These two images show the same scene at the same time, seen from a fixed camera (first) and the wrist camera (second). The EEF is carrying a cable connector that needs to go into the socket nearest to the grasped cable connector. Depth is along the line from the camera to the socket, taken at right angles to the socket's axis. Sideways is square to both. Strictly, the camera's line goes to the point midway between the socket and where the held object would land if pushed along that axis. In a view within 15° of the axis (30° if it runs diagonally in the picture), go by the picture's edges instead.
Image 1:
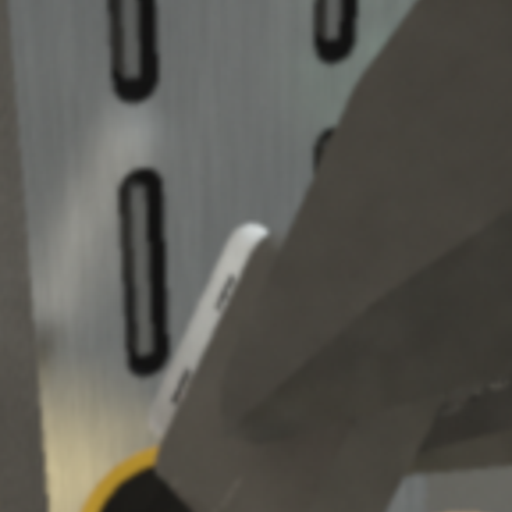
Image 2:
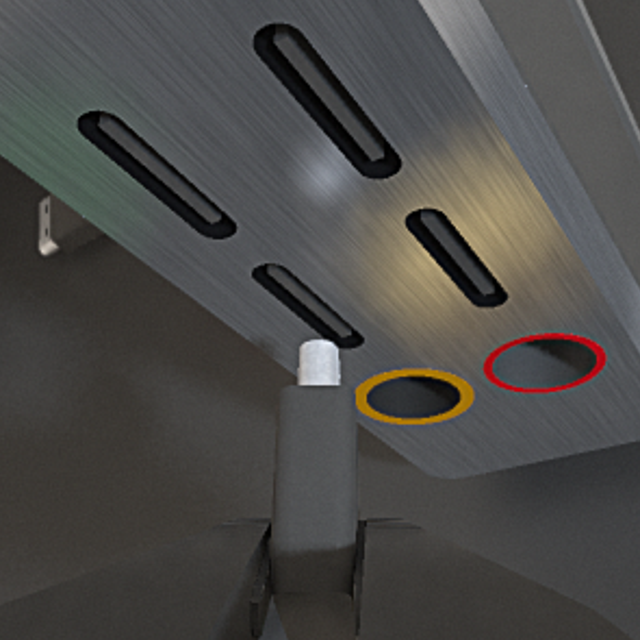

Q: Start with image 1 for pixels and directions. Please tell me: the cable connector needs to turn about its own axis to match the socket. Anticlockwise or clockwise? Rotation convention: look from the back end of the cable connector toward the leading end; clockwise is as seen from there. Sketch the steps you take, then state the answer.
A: Across its leading end, its midline runs from (159, 431) to (256, 226)
Matched to the socket, that would run from (209, 430) to (204, 224)
So it's rolled about 29° clockwise
=> anticlockwise

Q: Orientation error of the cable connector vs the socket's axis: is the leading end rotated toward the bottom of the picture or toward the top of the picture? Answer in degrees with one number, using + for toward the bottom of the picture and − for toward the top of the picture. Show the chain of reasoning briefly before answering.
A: Leading end at (207, 331)
30 mm back along its center line: (337, 453)
If it were straight, that would be at (336, 453)
The difference has a component of 0.6 px toward the top of the picture
At about 9.56 px/mm, that's 0.6 / 9.56 = 0.1 mm
Its back end leans asin(0.1 / 30) = 0° that way
=> 0

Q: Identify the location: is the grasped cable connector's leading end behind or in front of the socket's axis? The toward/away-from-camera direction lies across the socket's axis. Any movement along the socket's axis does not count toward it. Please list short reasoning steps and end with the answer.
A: Image 1: leading end at (207, 331), socket at (144, 275)
Image 2: leading end at (322, 384), socket at (311, 309)
Let g be the gap along the axis, d the offset away from image 1's camera, and s the offset downward in image 1
s ≈ -0.3 mm
In image 1 it looks 9.4 mm out along the axis: 0.58 g + 0.81 d = 9.4
In image 2 it looks 11.3 mm out along the axis: 0.84 g + 0.16 d + 0.51 s = 11.3
Solving: g = 13.2 mm, d = 2.1 mm
=> behind
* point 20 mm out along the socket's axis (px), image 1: (221, 348)
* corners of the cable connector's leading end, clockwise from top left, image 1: (237, 220), (274, 233), (178, 436), (140, 427)
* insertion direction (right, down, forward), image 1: [-0.50, -0.52, 0.69]
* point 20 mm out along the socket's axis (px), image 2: (307, 424)
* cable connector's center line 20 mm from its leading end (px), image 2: (320, 510)
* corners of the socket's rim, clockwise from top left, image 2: (244, 271), (277, 259), (370, 342), (339, 351)
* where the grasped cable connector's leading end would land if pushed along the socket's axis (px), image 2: (324, 311)
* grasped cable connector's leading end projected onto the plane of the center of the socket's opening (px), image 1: (157, 284)

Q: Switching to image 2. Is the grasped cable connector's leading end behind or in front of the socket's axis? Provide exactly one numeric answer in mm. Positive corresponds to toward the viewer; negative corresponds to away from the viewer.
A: -0.4
